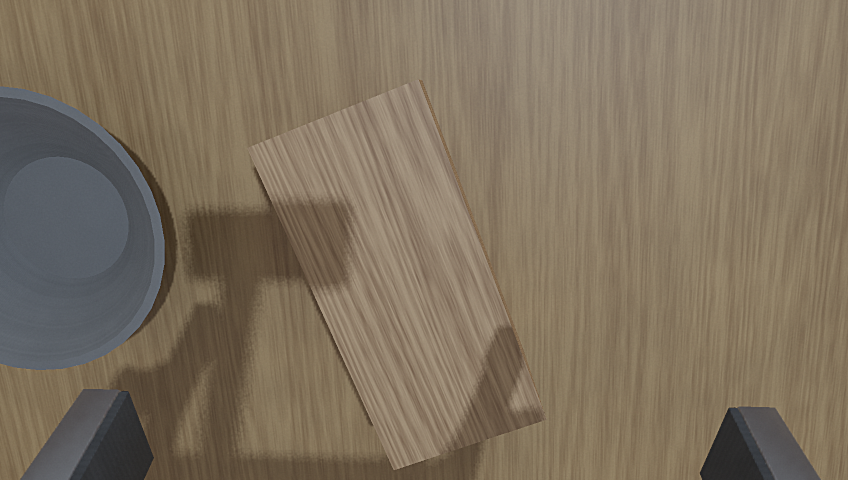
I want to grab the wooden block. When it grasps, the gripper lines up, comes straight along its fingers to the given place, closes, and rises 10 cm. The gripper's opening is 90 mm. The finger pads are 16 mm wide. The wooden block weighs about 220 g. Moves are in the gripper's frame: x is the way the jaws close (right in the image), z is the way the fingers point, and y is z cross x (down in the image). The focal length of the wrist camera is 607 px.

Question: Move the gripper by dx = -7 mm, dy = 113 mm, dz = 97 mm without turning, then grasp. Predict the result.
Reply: It slips out as the fingers close.

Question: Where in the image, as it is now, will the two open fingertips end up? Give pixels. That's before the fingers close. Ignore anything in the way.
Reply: (294, 409) and (522, 416)

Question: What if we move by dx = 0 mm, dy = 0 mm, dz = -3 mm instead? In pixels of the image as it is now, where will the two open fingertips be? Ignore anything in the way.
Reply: (134, 441) and (719, 457)

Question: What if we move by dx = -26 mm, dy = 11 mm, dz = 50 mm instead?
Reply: (130, 278) and (510, 287)

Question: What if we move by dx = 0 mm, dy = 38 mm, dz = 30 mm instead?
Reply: (234, 426) and (619, 436)
